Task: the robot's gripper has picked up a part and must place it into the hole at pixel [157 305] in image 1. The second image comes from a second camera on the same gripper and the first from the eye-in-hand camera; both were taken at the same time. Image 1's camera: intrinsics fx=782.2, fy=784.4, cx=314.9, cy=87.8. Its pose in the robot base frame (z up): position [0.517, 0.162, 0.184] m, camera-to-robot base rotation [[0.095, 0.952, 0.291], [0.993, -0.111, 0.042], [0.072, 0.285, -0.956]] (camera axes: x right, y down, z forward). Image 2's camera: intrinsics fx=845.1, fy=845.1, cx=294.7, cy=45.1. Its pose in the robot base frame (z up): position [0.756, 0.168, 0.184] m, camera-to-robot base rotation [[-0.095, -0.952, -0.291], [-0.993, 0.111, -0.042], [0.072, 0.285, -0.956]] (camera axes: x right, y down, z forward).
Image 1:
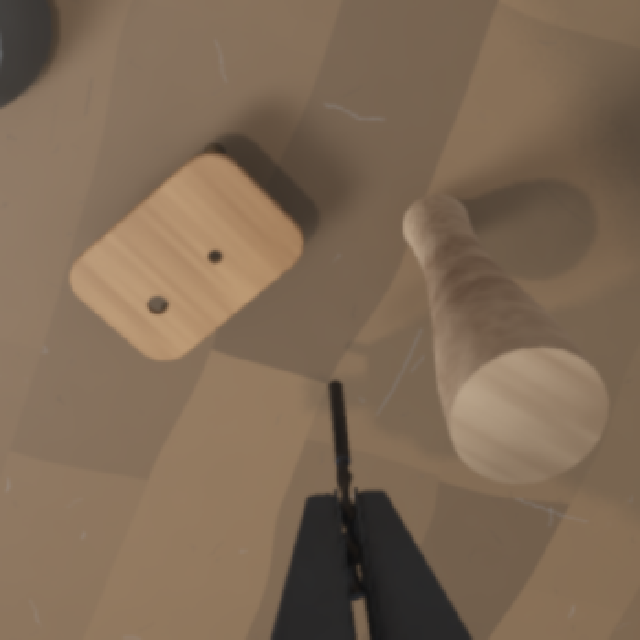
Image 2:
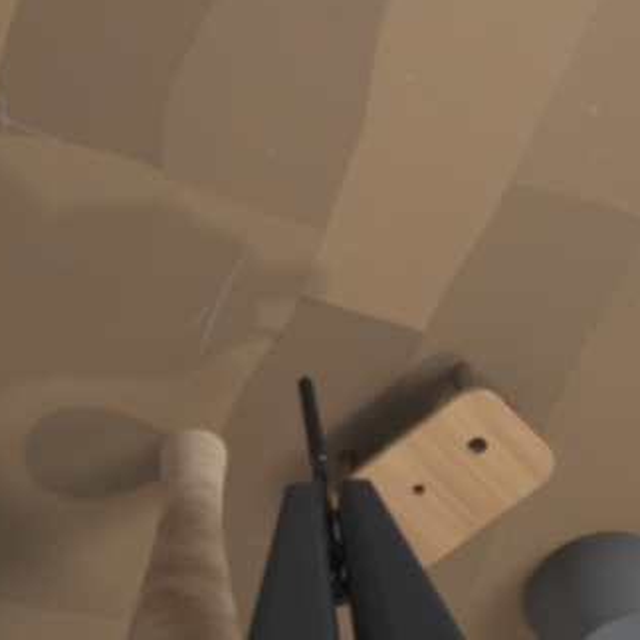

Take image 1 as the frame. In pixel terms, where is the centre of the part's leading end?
[335, 384]
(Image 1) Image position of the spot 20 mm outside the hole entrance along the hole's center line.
[145, 361]
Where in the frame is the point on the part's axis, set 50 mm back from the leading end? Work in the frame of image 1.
[355, 582]
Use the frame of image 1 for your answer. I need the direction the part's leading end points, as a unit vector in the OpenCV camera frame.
[-0.04, -0.31, 0.95]
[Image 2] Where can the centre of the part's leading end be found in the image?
[305, 382]
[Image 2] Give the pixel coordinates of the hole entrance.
[477, 445]
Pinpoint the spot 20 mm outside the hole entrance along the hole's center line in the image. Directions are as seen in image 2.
[504, 518]
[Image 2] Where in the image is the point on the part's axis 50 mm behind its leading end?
[340, 587]
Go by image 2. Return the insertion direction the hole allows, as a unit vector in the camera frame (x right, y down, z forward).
[-0.07, -0.28, 0.96]
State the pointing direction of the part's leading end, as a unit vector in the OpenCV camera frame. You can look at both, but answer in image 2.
[-0.10, -0.26, 0.96]
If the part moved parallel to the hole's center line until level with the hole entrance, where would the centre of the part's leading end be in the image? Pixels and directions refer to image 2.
[304, 375]
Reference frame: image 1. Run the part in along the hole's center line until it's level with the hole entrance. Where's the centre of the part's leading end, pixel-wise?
[334, 378]
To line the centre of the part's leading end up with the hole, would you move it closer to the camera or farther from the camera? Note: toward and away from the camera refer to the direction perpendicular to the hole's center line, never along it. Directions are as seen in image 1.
closer
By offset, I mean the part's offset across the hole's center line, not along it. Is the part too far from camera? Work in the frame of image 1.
Yes
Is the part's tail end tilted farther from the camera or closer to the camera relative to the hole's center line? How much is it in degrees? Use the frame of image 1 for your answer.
farther, 1°
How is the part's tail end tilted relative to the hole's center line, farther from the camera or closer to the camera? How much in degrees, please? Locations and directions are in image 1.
farther, 1°
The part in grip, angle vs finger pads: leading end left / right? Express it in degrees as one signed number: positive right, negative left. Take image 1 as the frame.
2
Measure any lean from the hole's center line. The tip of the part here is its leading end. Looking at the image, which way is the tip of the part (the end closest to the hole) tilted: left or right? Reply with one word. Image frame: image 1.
right
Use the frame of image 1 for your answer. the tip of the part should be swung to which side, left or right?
left
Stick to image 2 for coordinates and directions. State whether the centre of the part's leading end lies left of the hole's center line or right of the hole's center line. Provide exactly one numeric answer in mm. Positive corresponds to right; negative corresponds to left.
-33
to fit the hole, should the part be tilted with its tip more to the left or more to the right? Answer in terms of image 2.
right
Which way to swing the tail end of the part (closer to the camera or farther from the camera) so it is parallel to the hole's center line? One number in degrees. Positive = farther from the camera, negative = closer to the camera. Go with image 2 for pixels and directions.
1
